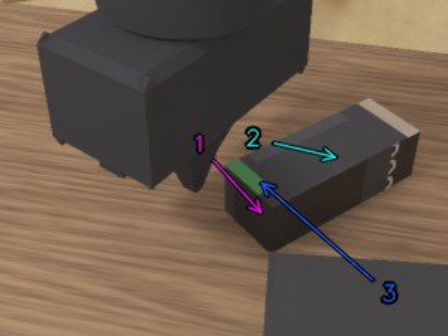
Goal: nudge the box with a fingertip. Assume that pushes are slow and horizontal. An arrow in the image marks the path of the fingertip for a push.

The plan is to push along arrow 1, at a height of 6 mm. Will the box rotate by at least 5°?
Yes.
